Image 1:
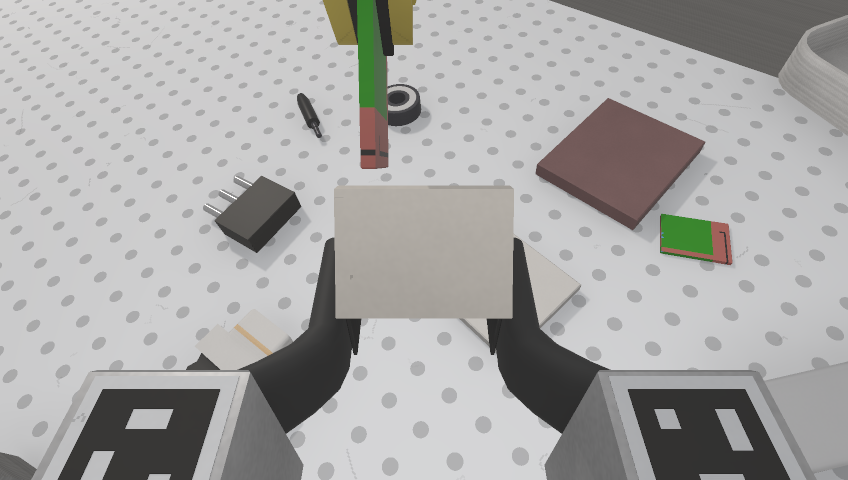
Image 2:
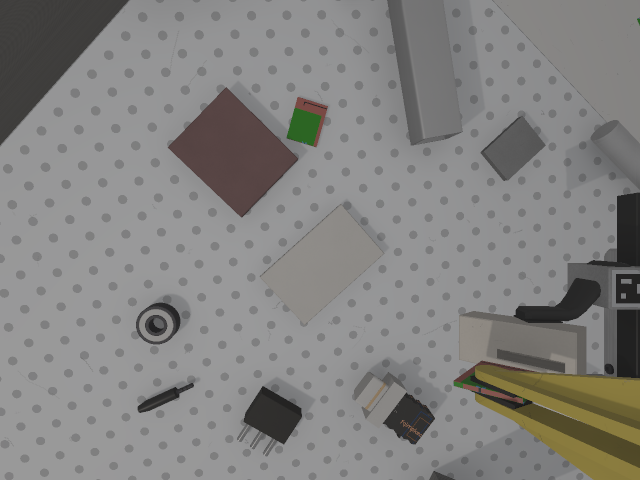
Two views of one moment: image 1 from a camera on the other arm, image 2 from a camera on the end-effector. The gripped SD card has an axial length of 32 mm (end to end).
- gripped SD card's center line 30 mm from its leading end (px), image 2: [488, 390]
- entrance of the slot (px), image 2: [528, 360]

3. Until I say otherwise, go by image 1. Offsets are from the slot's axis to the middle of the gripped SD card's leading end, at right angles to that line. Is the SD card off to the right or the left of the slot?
It's off to the left.

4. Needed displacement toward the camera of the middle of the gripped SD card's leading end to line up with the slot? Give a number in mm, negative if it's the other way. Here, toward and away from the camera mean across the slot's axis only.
6

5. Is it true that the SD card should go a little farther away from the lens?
No

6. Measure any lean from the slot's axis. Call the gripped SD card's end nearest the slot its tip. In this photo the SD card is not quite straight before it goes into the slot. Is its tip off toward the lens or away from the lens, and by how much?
Away from the lens, 5°

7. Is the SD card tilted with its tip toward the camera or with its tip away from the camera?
It's tilted 5° with its tip away from the camera.

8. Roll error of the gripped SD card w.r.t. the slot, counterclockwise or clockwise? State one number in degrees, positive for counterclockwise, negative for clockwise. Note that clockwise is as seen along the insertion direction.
0
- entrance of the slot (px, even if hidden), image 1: [398, 189]

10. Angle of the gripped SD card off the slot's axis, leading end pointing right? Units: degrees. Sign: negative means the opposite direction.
0
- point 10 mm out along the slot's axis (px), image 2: [520, 366]
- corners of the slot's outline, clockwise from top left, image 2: [496, 349], [564, 363], [564, 373], [496, 358]
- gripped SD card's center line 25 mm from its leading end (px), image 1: [374, 6]
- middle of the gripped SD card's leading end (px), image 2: [511, 368]
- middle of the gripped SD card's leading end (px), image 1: [376, 168]
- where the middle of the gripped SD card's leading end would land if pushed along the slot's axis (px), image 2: [514, 366]
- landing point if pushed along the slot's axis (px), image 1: [376, 190]

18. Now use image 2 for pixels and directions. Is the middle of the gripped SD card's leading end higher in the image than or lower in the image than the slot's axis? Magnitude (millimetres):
lower, 4 mm

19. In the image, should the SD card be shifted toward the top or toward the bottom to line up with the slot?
Toward the top

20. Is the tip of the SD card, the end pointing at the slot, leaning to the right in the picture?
No

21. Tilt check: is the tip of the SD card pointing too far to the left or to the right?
left
